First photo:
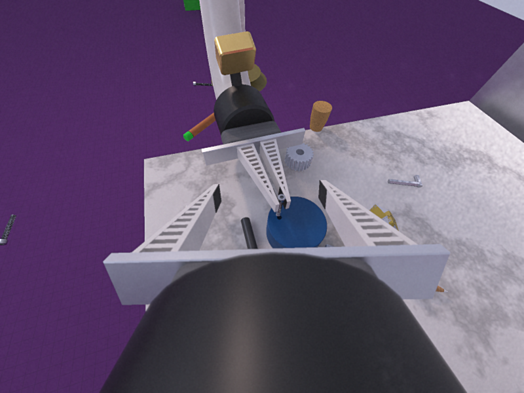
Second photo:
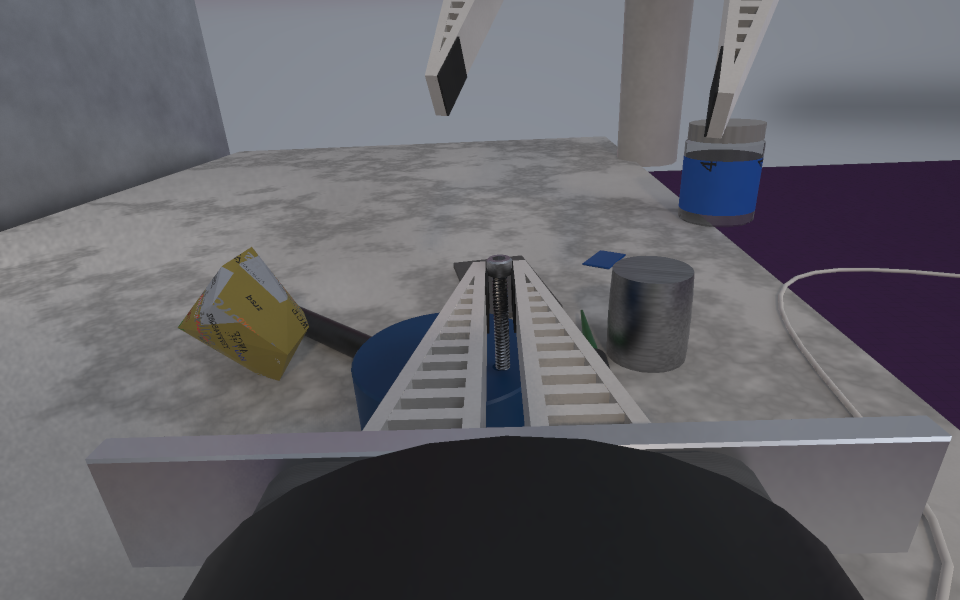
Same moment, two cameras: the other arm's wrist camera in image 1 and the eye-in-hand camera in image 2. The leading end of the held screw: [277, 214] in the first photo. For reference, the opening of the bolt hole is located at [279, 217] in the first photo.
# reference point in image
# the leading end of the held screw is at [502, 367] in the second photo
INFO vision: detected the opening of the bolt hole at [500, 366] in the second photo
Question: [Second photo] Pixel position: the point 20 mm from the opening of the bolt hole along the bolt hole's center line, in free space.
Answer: [498, 313]
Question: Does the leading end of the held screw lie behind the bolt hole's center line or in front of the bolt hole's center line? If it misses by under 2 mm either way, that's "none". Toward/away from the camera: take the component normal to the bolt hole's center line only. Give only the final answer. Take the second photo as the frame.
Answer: in front
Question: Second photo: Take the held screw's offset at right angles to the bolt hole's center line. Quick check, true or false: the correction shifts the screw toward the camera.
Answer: False
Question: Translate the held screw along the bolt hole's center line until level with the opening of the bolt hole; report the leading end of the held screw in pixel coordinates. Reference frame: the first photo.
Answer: [277, 215]
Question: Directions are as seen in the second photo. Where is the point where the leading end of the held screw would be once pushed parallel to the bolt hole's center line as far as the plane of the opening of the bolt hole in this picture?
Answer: [503, 371]
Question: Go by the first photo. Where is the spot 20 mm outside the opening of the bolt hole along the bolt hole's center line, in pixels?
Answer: [281, 209]
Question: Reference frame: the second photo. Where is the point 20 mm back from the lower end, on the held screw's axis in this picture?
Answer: [501, 313]
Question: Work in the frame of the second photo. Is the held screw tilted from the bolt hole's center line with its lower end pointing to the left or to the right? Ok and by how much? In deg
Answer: 0°
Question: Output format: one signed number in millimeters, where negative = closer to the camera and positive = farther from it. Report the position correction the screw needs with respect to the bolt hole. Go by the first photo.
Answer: -2.5
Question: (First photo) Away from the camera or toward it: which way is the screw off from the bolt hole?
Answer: away
